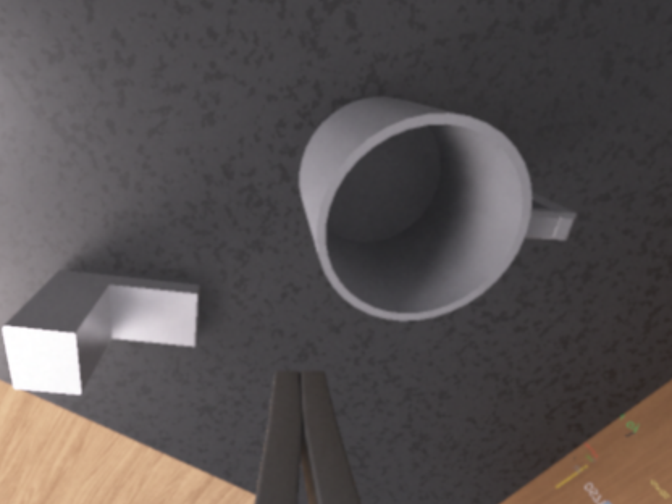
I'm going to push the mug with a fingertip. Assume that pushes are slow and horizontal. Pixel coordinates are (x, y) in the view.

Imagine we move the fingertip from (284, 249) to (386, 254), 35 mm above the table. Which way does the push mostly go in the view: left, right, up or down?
right

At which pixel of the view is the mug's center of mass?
(399, 194)

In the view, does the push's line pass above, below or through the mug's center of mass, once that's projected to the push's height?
Below it

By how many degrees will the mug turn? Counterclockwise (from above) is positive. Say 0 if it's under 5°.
34
